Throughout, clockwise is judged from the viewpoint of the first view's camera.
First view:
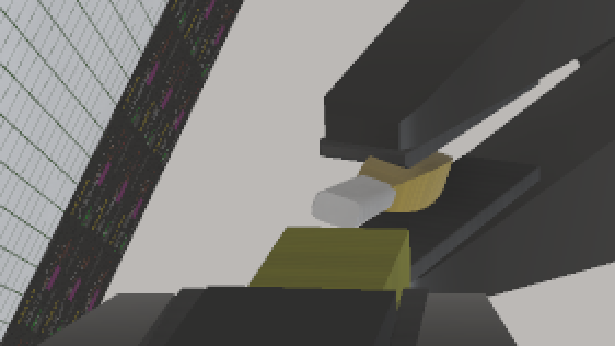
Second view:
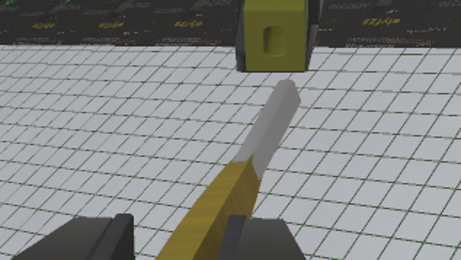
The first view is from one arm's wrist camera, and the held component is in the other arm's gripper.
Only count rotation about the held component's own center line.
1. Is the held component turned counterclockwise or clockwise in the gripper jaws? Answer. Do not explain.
Clockwise
